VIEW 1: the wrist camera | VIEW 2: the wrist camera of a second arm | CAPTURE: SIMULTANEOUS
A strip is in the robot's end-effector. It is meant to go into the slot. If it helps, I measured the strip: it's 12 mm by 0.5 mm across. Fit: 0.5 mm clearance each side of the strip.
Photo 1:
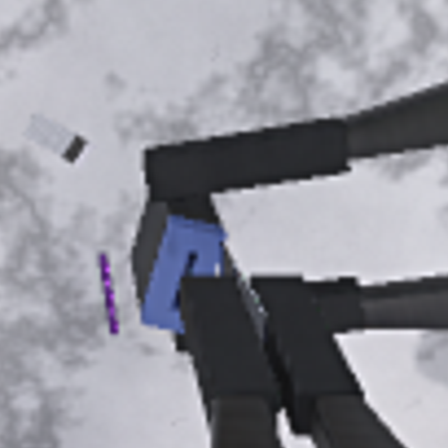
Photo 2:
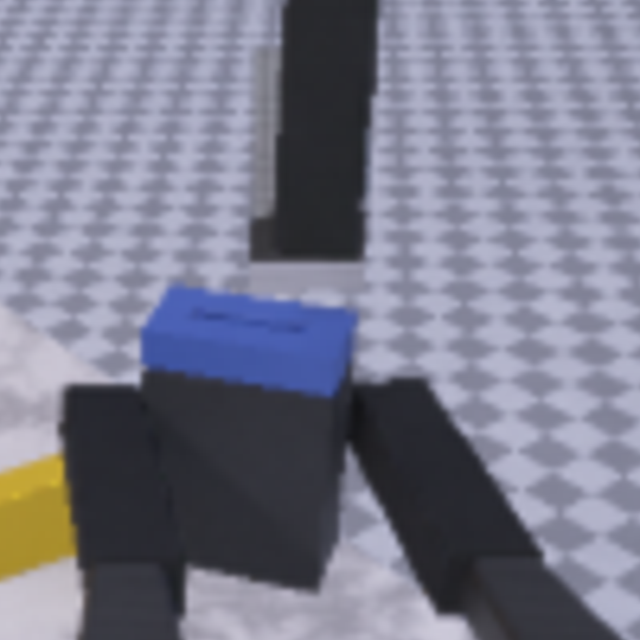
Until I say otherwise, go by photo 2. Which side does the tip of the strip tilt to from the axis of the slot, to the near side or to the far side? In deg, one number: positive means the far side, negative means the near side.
6
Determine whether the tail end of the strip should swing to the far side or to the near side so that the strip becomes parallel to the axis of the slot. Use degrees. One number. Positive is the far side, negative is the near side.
6
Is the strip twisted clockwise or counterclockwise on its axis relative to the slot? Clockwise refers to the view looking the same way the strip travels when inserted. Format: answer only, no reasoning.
Counterclockwise
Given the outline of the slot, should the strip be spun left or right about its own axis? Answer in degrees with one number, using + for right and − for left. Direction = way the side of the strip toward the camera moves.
-16
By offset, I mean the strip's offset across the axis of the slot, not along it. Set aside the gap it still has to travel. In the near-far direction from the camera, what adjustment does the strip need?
Move it farther from the camera.
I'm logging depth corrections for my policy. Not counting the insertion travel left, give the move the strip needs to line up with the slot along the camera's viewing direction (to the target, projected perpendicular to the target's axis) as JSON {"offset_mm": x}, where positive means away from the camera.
{"offset_mm": 5.7}
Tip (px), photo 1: [220, 269]
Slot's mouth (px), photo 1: [183, 282]
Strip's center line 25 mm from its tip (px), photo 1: [256, 334]
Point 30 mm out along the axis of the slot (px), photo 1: [204, 356]
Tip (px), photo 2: [306, 291]
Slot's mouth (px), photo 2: [249, 320]
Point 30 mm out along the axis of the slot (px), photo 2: [259, 74]
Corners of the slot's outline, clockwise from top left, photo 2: [196, 308], [307, 324], [304, 331], [192, 315]
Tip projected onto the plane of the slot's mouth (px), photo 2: [302, 347]
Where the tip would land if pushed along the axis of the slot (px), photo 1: [214, 253]
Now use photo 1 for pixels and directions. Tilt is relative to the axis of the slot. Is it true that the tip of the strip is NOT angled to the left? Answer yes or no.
no
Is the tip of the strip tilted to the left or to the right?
The tip is tilted to the left.
